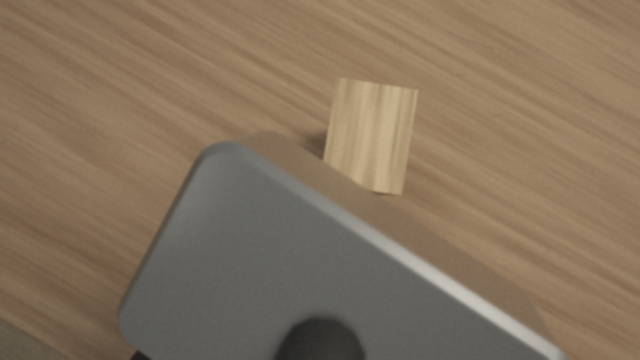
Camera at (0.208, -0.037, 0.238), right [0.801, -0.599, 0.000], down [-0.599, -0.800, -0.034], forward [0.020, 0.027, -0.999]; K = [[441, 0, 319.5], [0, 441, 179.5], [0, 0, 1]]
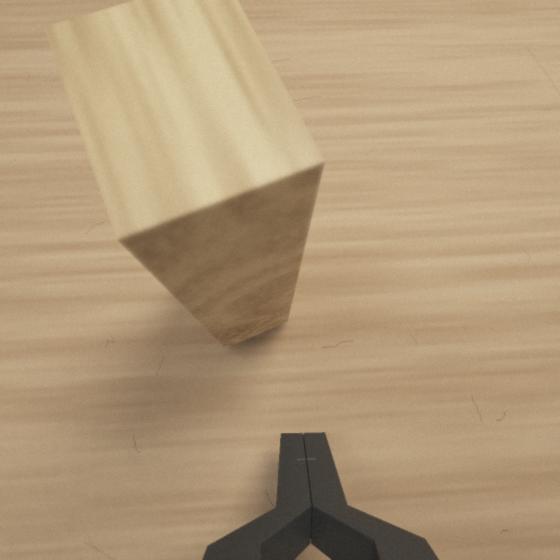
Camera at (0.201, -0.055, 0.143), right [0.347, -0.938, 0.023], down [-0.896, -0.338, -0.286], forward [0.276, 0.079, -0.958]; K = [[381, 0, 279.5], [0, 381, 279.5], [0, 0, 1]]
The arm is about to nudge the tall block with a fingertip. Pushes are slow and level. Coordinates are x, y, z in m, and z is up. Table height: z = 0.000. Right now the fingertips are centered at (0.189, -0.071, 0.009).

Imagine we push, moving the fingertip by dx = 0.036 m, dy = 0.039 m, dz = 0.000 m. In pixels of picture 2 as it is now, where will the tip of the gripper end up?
(232, 307)

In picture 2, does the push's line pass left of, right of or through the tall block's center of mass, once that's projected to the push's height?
Left of it

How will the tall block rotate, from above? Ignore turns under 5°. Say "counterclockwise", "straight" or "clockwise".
clockwise
